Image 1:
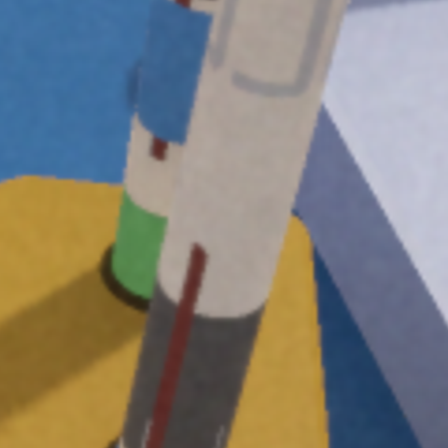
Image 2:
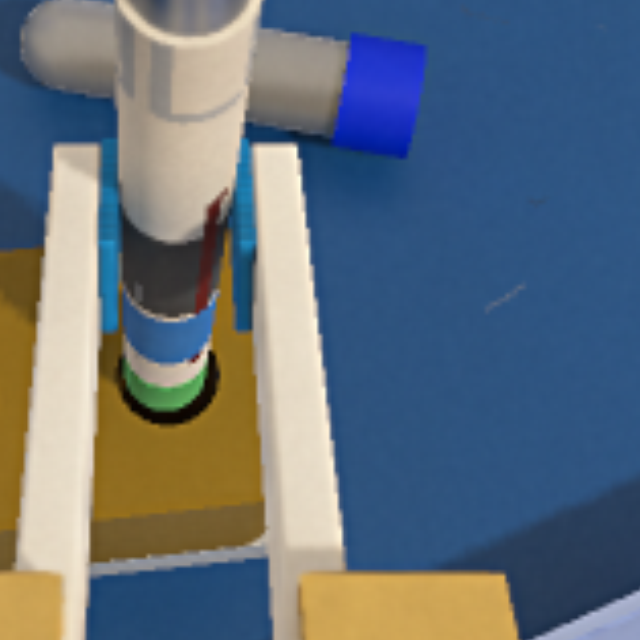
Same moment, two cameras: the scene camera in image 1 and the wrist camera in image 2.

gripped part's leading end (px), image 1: x=158, y=273
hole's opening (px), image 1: x=160, y=273
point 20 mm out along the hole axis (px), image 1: x=188, y=147
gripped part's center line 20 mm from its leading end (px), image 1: x=180, y=144
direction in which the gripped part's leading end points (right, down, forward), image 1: [-0.08, 0.68, 0.73]
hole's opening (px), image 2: x=167, y=374
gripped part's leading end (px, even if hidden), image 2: x=164, y=372
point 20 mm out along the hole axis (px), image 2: x=168, y=339
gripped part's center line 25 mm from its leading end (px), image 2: x=168, y=320
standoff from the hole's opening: 0 mm
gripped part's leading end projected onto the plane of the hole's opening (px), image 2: x=164, y=373
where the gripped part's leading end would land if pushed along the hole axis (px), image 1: x=158, y=275

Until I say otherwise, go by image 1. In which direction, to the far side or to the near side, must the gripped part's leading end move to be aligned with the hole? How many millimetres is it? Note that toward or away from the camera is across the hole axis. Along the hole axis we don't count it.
0 mm

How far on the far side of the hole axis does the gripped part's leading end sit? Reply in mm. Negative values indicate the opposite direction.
0

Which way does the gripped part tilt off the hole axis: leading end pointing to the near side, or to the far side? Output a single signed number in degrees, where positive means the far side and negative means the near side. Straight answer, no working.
-1

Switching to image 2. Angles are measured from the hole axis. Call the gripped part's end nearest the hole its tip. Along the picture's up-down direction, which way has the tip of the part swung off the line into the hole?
Downward
